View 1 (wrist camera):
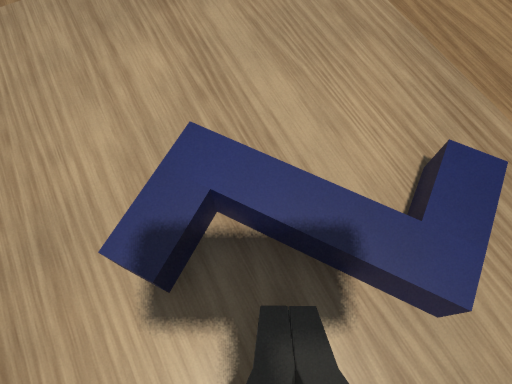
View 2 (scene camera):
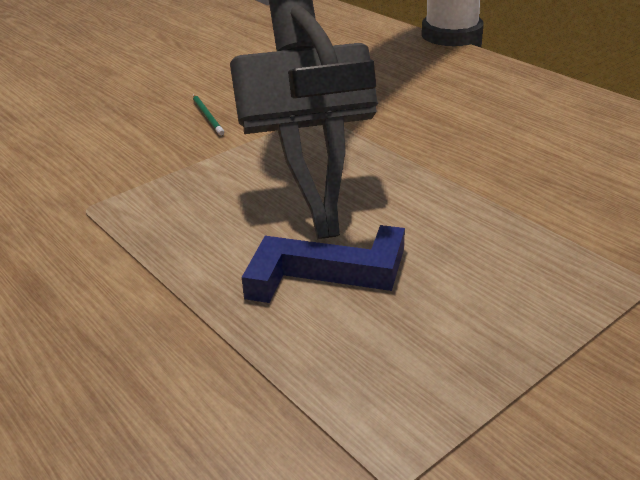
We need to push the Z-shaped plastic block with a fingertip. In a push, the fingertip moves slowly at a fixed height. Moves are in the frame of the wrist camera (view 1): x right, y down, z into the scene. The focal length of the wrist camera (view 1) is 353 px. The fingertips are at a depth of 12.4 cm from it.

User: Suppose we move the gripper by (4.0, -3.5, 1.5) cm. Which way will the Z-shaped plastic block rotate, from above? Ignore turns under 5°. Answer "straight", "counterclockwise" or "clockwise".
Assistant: counterclockwise

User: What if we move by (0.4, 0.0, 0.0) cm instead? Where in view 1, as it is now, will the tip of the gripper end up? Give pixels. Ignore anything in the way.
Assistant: (297, 320)

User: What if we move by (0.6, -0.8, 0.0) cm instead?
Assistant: (303, 298)

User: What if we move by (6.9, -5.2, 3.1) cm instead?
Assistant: (438, 177)
